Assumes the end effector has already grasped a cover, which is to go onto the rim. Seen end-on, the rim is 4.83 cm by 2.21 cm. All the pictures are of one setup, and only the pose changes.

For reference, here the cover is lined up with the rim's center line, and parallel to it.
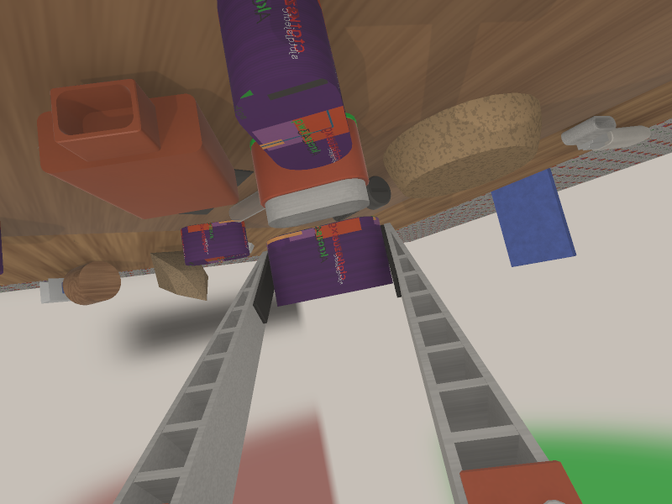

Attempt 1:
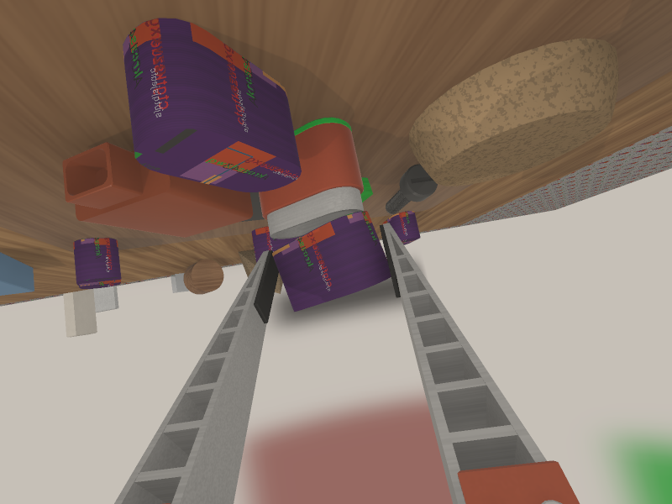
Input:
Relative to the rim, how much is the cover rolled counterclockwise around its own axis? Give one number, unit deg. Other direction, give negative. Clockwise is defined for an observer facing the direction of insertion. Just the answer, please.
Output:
8
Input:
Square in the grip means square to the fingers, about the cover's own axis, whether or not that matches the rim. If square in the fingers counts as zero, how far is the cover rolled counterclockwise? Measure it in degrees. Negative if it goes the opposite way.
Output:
30
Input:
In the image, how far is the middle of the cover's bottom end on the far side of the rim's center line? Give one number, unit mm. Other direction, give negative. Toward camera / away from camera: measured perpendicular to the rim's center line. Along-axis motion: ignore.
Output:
0.0
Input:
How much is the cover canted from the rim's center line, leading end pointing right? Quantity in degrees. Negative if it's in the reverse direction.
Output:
-10
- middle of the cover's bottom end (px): (317, 233)

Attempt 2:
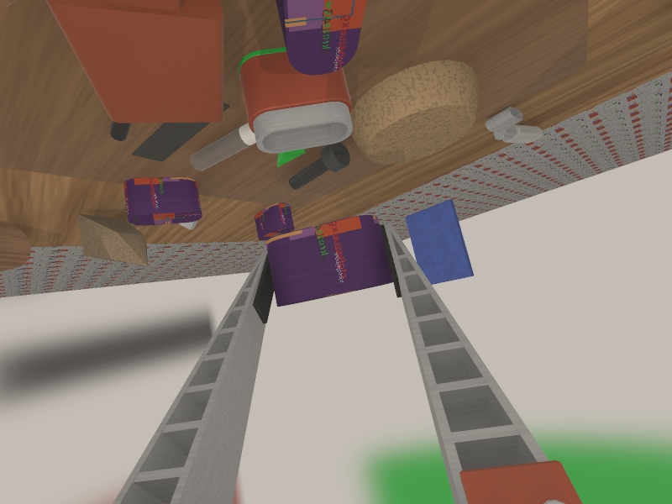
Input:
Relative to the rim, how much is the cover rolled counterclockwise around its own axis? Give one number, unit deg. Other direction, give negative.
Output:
13
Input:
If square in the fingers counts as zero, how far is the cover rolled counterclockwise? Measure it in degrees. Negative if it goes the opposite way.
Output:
-1
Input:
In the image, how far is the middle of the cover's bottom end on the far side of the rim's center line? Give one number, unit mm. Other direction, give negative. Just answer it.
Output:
-2.4
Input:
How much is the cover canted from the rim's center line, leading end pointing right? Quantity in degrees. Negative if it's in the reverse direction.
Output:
0
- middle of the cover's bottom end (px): (322, 231)

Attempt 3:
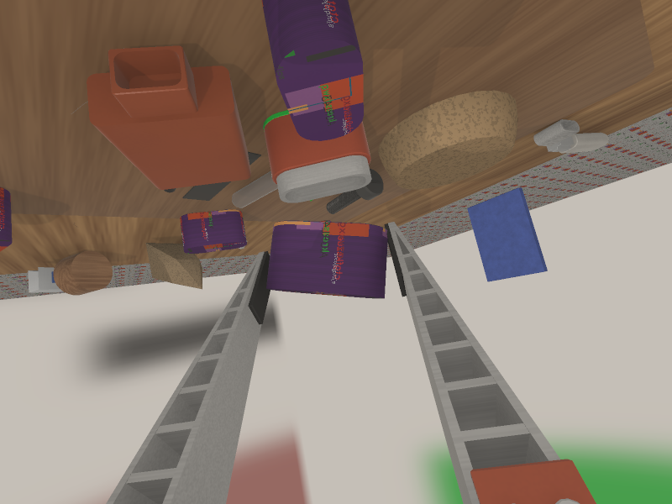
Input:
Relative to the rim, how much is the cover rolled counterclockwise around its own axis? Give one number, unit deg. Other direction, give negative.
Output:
2
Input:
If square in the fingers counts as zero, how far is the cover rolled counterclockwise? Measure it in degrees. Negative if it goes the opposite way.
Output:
-2
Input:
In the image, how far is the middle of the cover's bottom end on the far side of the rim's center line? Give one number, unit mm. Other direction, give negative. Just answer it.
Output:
-12.9
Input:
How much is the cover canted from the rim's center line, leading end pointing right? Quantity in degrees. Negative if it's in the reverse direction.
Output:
16
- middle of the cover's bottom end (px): (330, 229)

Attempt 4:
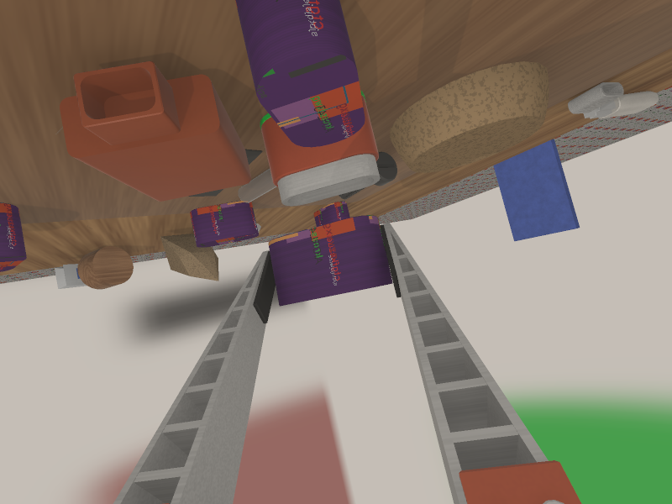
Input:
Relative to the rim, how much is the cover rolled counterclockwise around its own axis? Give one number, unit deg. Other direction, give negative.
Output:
8
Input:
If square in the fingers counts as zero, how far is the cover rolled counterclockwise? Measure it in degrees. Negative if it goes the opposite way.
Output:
9
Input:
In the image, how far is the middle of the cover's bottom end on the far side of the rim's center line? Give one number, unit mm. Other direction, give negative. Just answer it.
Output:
-3.6
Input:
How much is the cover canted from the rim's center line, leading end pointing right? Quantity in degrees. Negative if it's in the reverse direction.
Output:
2
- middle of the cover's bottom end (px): (322, 231)

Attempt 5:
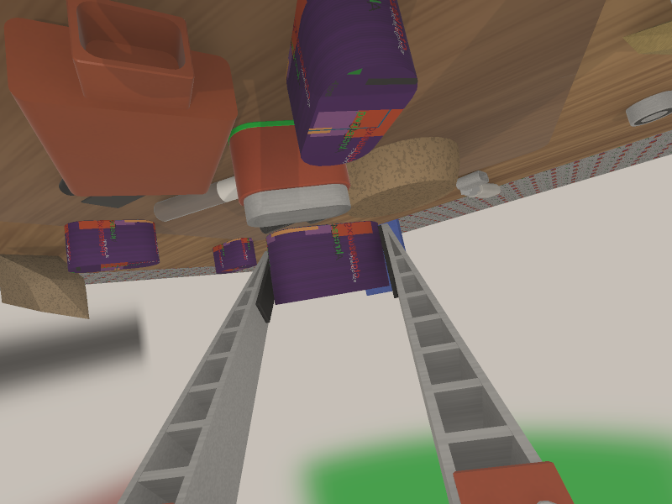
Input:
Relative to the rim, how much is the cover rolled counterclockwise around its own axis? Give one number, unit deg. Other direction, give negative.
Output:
-4
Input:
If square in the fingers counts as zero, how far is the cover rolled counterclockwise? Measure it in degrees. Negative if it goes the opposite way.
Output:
-28
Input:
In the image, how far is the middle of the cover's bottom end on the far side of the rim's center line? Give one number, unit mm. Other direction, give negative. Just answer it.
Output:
2.1
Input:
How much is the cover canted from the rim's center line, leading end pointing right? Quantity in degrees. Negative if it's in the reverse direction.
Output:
2
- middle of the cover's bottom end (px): (323, 231)

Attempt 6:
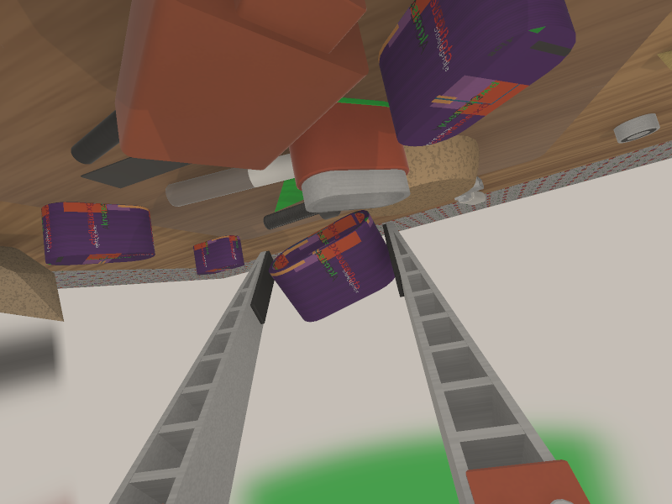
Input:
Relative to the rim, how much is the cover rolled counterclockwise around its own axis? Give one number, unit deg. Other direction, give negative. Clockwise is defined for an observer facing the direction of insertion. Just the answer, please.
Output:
34
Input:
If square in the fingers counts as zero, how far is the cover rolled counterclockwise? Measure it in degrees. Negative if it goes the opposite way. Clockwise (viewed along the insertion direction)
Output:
-4
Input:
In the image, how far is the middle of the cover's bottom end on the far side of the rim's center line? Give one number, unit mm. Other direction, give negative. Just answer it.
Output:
8.9
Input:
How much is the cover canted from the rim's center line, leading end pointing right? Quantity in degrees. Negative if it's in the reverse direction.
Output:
-18
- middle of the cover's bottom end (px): (317, 240)
